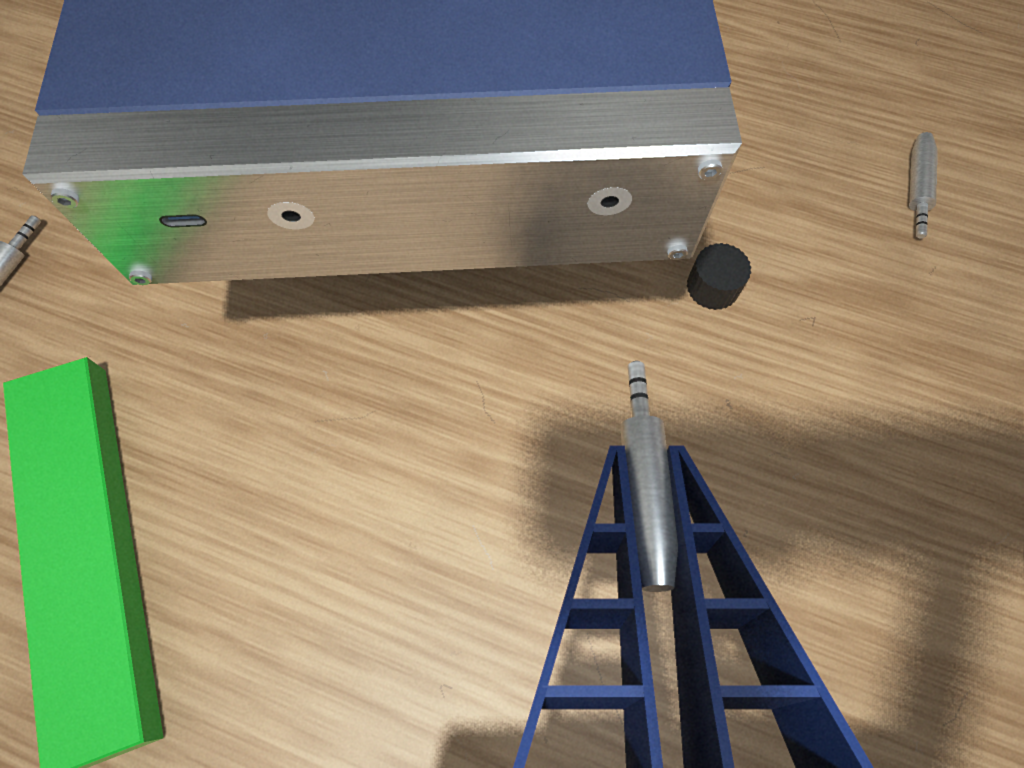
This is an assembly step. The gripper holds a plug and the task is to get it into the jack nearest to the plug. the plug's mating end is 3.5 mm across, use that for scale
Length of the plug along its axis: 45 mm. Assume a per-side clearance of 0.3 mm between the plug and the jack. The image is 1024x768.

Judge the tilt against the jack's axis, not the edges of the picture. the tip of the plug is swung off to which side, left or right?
right

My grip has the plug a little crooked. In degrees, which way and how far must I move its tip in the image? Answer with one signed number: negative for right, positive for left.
2°

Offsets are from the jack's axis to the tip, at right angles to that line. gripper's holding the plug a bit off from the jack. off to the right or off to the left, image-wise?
to the right

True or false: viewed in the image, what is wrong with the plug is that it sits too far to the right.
True

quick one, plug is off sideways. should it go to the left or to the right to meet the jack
to the left

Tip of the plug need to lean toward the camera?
Yes

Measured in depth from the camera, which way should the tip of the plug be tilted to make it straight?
Toward the camera

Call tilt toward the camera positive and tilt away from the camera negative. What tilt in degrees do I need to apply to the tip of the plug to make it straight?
+8°

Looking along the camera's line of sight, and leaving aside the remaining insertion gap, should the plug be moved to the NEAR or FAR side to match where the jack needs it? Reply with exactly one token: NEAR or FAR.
NEAR

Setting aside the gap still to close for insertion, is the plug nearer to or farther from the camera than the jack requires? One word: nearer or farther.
farther

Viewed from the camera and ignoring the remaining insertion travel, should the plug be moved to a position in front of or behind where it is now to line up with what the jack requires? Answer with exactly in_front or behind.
in_front
